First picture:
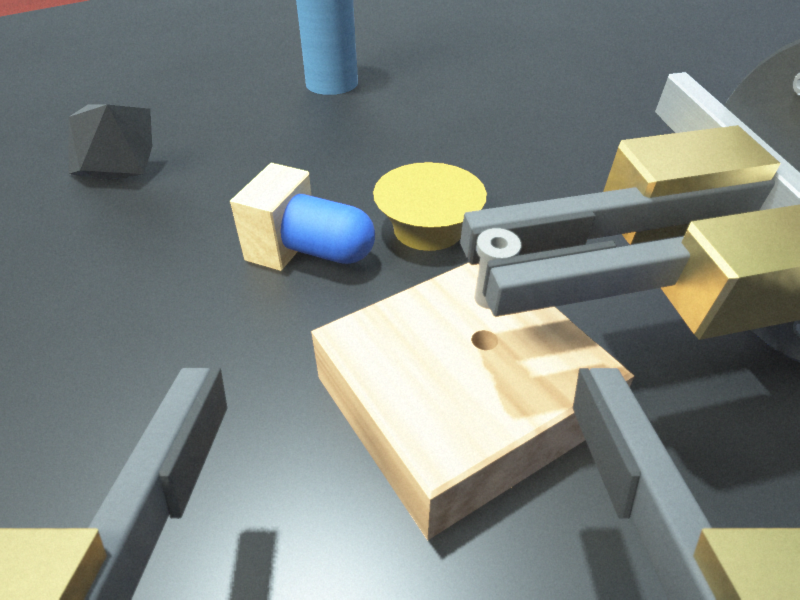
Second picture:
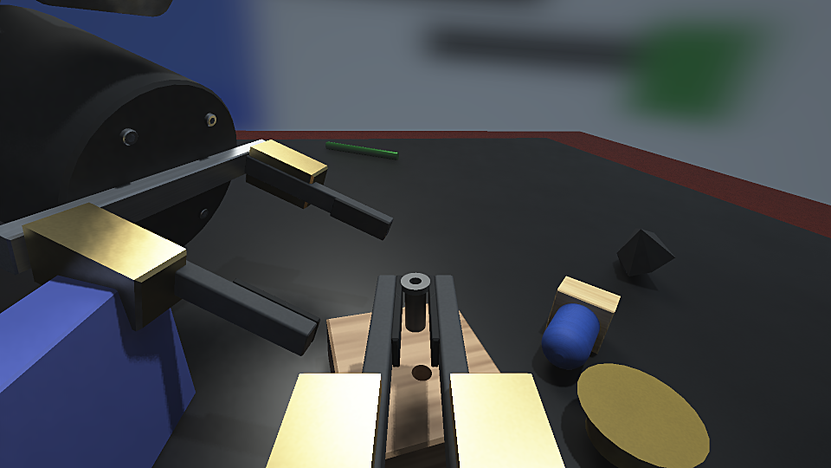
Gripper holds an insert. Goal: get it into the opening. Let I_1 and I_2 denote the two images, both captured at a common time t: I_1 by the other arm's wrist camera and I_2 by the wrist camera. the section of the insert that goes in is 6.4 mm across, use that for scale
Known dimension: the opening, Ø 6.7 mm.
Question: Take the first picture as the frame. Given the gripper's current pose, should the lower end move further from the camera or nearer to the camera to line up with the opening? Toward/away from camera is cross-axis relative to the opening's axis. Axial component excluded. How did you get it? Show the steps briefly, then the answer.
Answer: The first picture: lower end at [488, 298], opening at [484, 340]
The second picture: lower end at [415, 325], opening at [421, 372]
Let g be the gap along the axis, d the offset away from the first picture's camera, and s the offset to the right in the first picture
s ≈ -0.5 mm
In the first picture it looks 9.2 mm out along the axis: 0.67 g + 0.74 d = 9.2
In the second picture it looks 13.4 mm out along the axis: 0.67 g - 0.24 d - 0.7 s = 13.4
Solving: g = 18.1 mm, d = -3.9 mm
=> further
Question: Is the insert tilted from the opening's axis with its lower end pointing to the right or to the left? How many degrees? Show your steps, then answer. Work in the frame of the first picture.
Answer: Lower end at [488, 298]
10 mm back along its center line: [494, 266]
If it were straight, that would be at [493, 264]
The difference has a component of 1.6 px to the right
At about 4.84 px/mm, that's 1.6 / 4.84 = 0.3 mm
Its back end leans asin(0.3 / 10) = 2° that way, so its lower end points to the left
=> 2 degrees left
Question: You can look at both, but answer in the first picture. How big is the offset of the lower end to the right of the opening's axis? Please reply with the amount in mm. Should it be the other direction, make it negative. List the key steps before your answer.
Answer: Lower end at [488, 298], opening at [484, 340]
Gap along the axis ≈ 18.0 mm
Pushed straight in, it lands at [481, 351]
Its miss has a component of 1.9 px to the left
Scale that way ≈ 4.13 px/mm
Offset = 1.9 / 4.13 = 0.5 mm
=> -0.5
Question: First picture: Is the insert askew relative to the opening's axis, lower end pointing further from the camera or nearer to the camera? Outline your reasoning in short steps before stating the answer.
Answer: If it were straight, the insert would be seen about 46° from end-on
It's seen about 43° from end-on
Its back end leans 46 - 43 = 3° nearer to the camera, so its lower end points further from the camera
=> further
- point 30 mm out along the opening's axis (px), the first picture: [498, 245]
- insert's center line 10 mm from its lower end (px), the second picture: [415, 299]
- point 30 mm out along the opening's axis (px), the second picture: [430, 299]
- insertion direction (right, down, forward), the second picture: [-0.07, 0.89, 0.45]
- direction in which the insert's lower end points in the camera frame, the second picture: [0.00, 0.89, 0.46]
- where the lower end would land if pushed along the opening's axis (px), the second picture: [411, 367]
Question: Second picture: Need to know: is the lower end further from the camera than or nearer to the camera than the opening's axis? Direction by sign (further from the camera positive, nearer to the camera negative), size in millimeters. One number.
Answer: 1.8
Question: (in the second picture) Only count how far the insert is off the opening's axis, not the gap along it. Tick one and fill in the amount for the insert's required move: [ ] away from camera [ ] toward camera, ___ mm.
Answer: Toward camera, 1.8 mm
